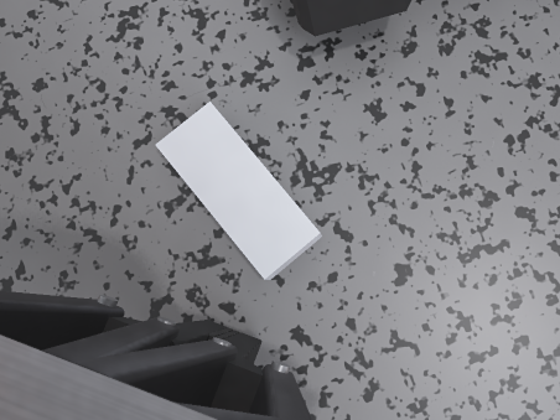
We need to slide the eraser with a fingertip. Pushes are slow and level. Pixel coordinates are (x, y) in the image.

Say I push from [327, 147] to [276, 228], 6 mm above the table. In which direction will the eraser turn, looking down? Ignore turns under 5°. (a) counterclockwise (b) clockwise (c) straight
b
